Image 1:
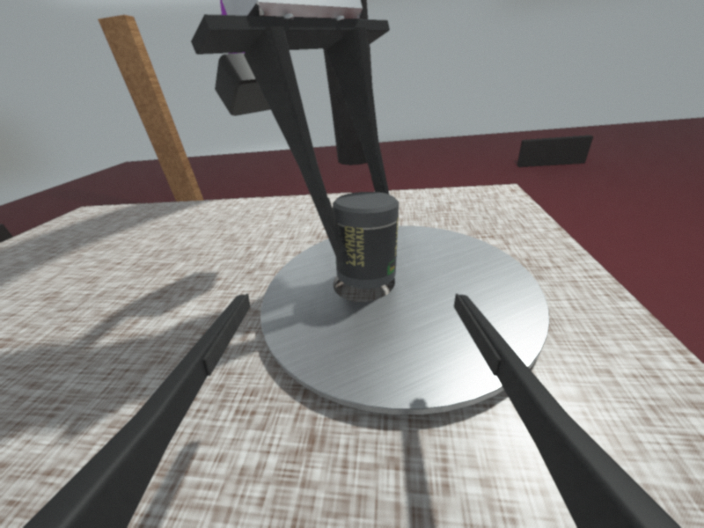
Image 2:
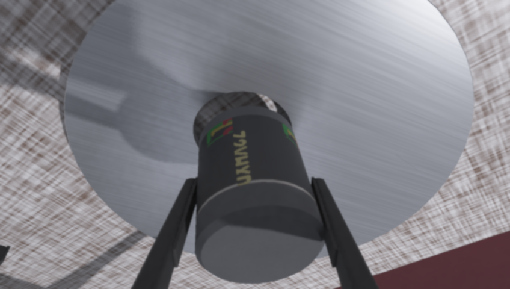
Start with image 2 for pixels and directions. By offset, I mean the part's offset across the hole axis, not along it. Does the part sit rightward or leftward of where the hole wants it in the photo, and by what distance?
Rightward, 2.1 mm
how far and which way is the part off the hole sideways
2.1 mm right
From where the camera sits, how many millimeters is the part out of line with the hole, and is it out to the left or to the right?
2.1 mm, to the right
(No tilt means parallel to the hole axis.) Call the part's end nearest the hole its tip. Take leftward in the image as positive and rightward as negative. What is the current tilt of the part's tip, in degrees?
6°
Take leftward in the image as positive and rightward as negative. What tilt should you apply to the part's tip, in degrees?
-6°
